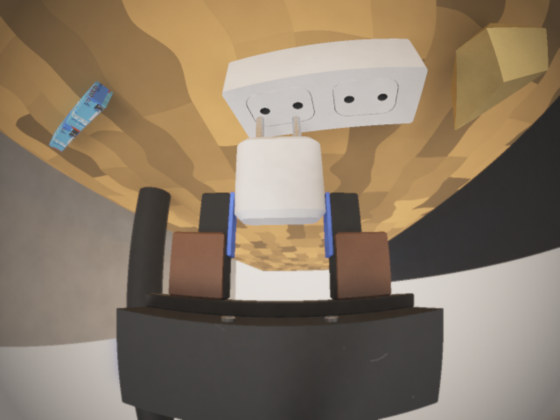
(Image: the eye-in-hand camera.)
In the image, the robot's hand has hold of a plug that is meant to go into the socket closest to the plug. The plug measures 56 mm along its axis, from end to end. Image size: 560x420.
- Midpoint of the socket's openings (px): [281, 108]
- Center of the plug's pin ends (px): [278, 117]
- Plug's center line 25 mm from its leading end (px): [279, 159]
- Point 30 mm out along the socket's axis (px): [281, 152]
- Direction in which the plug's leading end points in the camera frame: [-0.02, -0.97, 0.24]
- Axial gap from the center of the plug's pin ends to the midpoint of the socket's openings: 9.4 mm
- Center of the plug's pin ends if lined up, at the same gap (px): [281, 120]
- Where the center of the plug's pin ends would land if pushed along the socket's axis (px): [278, 105]
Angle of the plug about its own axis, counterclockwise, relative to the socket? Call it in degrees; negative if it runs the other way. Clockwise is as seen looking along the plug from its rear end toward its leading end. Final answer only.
-14
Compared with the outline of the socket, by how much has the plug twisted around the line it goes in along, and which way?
Clockwise, 14°.
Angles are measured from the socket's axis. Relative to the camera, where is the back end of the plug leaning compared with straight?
Away from the camera
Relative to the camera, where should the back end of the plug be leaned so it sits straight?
Toward the camera
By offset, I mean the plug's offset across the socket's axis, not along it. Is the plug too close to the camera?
Yes.
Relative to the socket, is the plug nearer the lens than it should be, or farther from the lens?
Nearer
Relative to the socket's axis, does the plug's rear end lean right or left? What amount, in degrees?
1° right
